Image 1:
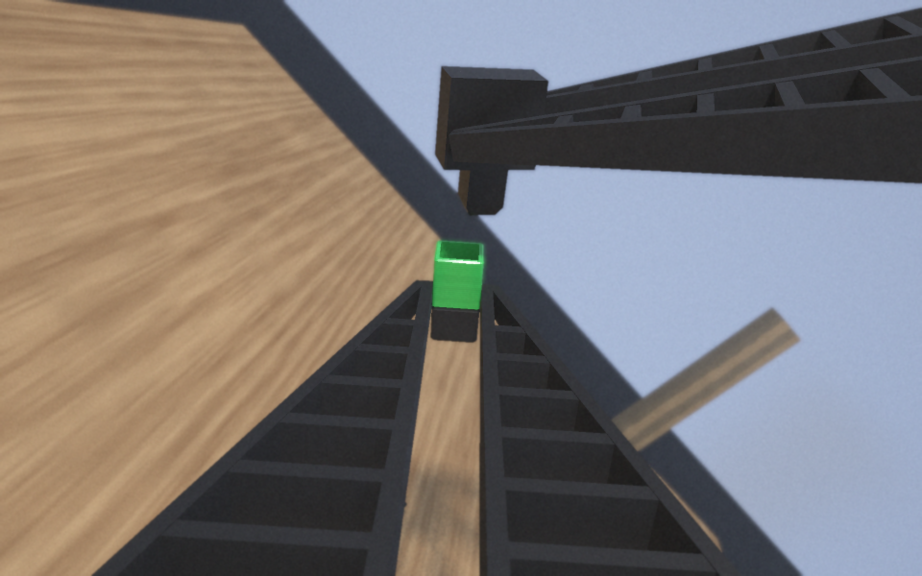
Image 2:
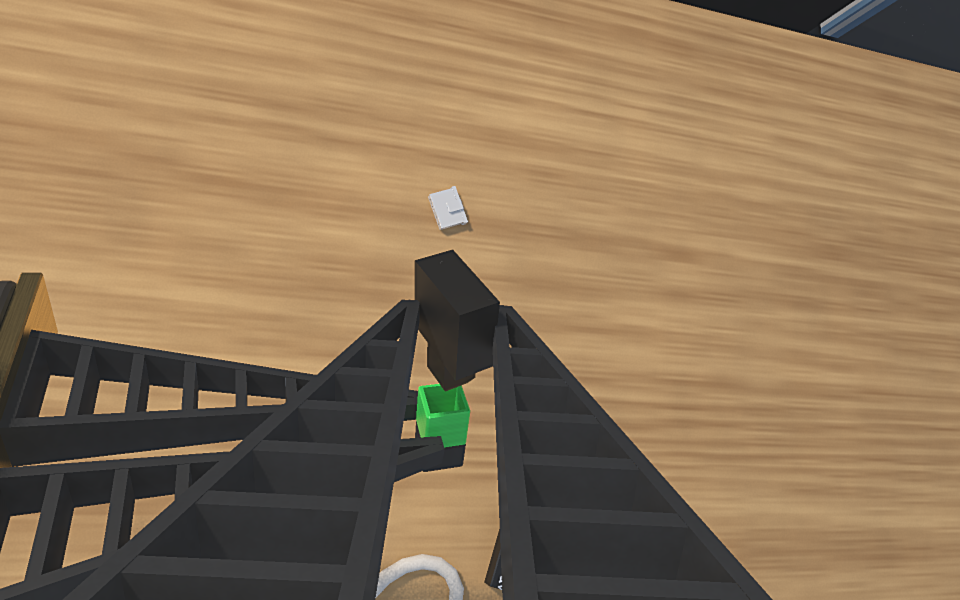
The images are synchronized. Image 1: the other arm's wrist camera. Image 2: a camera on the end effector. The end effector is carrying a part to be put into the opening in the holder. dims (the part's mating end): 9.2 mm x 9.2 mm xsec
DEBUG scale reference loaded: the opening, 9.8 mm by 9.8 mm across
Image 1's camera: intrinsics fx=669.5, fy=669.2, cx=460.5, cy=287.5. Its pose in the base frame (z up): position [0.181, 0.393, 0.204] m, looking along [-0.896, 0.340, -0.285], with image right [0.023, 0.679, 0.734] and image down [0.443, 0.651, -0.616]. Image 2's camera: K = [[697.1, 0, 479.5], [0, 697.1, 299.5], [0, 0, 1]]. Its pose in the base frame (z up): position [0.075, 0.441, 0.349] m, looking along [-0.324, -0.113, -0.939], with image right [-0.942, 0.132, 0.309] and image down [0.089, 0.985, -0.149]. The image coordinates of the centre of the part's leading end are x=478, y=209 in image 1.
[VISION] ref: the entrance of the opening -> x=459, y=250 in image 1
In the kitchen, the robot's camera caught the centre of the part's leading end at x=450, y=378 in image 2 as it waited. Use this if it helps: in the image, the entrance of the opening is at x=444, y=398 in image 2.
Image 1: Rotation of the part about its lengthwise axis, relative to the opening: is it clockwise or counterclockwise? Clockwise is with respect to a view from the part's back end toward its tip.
Counterclockwise
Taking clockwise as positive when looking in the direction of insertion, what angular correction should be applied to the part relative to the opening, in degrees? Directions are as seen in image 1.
15°
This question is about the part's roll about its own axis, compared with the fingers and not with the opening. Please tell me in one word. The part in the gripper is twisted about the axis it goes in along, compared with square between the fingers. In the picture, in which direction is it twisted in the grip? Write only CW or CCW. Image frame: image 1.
CCW
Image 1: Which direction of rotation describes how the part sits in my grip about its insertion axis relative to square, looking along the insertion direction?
Counterclockwise
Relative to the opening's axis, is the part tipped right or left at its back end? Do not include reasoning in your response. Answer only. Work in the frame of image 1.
Right
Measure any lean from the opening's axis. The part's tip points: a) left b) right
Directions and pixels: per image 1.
a
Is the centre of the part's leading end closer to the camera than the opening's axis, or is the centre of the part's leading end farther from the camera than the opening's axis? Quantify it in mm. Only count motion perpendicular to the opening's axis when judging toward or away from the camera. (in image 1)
0 mm
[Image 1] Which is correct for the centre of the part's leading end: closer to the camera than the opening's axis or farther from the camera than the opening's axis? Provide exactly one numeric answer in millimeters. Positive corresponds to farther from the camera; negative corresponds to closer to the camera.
0
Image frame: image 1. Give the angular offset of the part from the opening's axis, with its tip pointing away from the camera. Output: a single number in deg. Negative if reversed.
3
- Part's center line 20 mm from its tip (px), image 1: x=487, y=130
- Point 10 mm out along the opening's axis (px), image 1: x=462, y=213
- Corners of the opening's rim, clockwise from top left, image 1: x=441, y=241, x=479, y=244, x=478, y=260, x=439, y=257
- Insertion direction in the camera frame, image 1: [-0.06, 0.88, 0.47]
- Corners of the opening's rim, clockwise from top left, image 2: x=423, y=387, x=457, y=383, x=465, y=409, x=430, y=413
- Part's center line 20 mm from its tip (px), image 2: x=453, y=321
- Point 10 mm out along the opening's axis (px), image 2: x=446, y=372
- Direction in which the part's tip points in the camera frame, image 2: [-0.07, 0.76, 0.64]
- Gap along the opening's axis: 11 mm
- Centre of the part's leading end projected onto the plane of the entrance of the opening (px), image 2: x=447, y=409
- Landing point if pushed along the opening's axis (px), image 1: x=475, y=252
